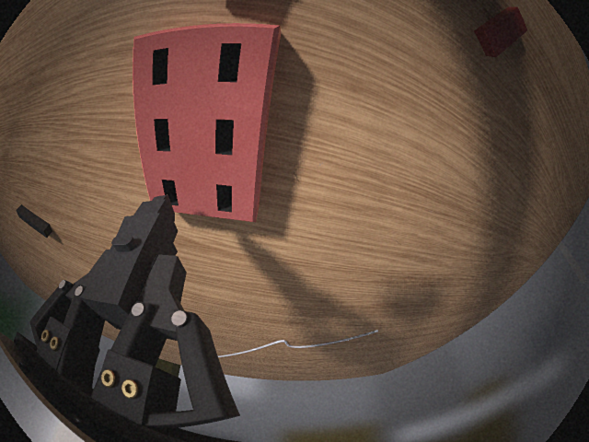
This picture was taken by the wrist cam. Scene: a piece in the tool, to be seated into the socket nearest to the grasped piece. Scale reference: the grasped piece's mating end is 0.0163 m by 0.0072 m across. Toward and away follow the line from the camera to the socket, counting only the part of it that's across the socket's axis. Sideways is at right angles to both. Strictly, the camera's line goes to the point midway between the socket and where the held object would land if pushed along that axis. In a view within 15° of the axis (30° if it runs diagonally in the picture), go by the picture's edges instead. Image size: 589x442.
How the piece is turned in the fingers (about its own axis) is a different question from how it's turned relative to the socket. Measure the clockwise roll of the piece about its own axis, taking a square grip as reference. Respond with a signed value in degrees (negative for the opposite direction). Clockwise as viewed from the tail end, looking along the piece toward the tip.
0
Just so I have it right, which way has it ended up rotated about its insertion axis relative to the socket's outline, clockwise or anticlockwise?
Anticlockwise
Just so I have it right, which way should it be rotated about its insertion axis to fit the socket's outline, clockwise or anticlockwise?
Clockwise
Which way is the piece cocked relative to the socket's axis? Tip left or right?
Left
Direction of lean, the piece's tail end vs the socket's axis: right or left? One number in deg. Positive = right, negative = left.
4
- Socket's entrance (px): (170, 193)
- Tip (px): (167, 204)
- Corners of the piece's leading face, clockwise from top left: (159, 195), (168, 194), (174, 212), (166, 213)
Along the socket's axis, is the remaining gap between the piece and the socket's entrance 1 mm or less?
No
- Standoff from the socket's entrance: 11.4 mm
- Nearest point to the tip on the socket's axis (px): (161, 204)
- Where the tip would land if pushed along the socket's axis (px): (175, 193)
